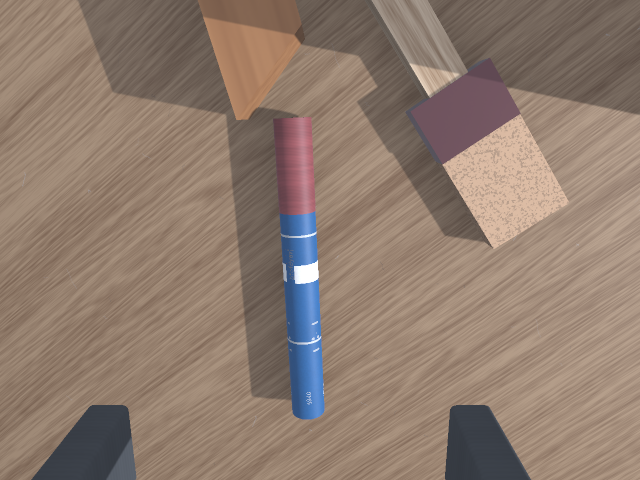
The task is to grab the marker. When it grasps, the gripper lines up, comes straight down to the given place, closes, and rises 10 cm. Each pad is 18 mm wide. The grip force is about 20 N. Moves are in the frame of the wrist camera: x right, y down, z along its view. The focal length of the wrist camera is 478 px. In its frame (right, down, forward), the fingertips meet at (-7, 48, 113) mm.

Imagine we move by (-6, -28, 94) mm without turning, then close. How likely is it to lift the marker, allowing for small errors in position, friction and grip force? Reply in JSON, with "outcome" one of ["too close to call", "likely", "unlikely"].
{"outcome": "unlikely"}
